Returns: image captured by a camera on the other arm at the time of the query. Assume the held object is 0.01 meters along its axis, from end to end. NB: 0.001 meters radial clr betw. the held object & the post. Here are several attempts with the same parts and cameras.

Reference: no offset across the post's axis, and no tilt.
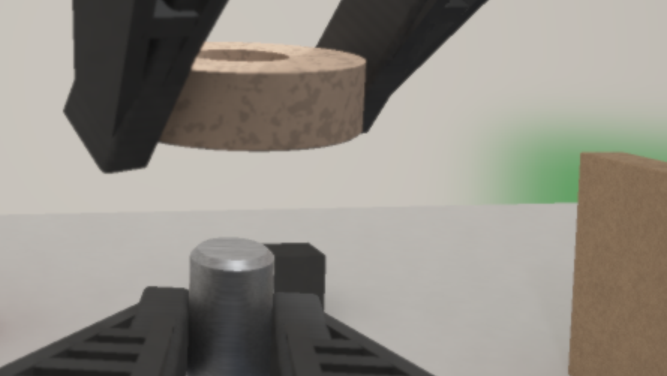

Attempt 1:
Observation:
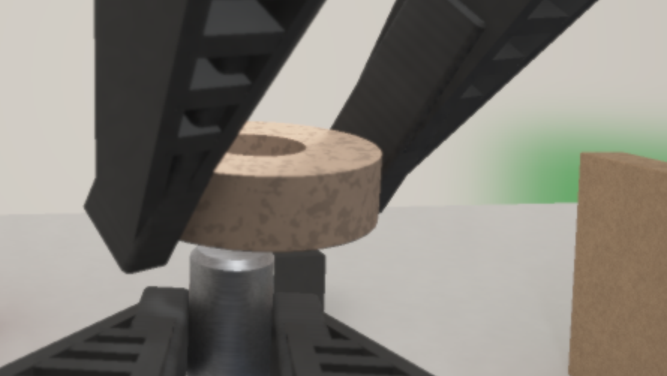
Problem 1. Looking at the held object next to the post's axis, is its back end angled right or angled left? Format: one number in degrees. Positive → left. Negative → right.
0
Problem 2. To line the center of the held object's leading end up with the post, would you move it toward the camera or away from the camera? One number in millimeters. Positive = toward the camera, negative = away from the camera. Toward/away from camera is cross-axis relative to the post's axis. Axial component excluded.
-0.1
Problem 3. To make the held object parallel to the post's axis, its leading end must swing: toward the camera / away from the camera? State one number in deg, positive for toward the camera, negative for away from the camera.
0
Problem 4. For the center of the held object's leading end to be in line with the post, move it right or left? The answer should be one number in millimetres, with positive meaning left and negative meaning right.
+2.9
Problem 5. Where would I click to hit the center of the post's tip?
(232, 248)
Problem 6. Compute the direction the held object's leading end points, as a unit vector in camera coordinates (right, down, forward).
[-0.02, 0.99, 0.14]

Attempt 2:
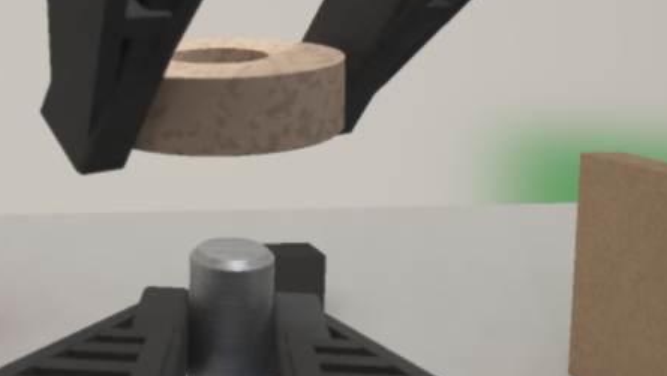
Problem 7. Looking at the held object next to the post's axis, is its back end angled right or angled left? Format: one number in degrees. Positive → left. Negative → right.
+2
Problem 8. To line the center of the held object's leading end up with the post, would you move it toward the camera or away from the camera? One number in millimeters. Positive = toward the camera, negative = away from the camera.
-0.9
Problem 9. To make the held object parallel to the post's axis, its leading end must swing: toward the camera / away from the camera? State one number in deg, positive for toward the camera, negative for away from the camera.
+2
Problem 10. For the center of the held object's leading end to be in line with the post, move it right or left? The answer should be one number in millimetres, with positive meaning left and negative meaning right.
-2.6
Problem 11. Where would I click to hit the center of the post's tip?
(232, 248)
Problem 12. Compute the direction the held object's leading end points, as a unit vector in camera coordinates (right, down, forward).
[0.02, 0.98, 0.17]

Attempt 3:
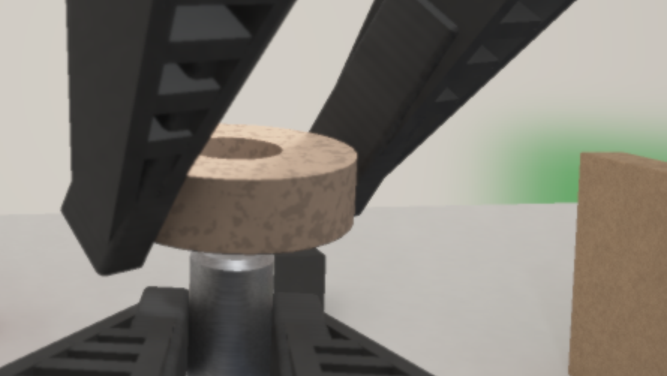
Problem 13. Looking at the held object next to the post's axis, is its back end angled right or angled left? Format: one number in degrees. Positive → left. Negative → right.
0
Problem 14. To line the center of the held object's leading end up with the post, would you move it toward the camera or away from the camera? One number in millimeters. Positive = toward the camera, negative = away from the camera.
+0.6
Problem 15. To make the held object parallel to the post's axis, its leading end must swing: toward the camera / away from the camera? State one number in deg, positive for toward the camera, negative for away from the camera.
0
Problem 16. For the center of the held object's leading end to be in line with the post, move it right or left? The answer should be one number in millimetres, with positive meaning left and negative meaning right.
-0.4
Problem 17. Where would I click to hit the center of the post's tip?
(232, 248)
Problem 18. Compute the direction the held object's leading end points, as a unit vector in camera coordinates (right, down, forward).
[-0.02, 0.99, 0.14]
